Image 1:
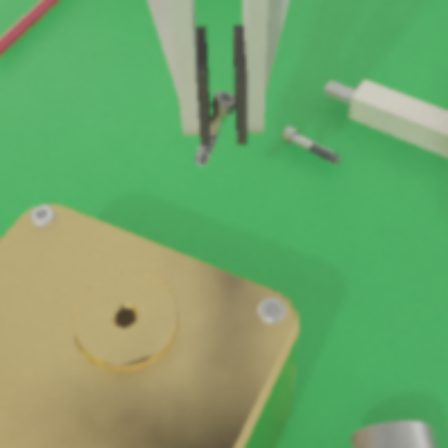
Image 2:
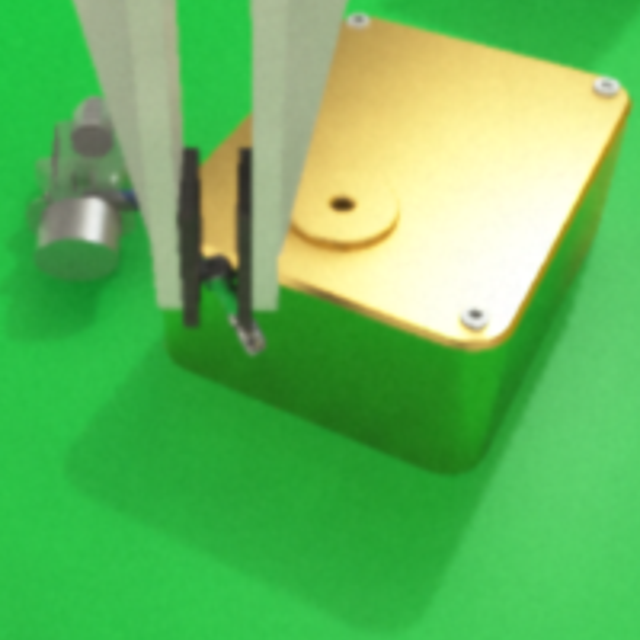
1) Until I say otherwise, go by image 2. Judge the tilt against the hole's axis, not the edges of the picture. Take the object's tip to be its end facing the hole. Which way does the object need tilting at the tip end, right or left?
Left

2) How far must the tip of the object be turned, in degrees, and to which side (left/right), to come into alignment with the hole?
19 degrees, left

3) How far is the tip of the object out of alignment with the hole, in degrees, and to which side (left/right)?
19 degrees, right

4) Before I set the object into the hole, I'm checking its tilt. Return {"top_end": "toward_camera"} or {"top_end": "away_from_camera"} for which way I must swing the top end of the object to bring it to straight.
{"top_end": "away_from_camera"}

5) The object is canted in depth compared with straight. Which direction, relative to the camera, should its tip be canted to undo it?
Toward the camera

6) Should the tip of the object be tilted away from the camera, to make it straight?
No

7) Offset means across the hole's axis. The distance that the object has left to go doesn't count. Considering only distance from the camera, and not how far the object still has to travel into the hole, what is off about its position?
It is too close to the camera

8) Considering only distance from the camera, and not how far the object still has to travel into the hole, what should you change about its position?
Move it farther from the camera

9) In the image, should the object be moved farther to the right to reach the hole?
Yes

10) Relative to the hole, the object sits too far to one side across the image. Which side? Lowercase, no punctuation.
left
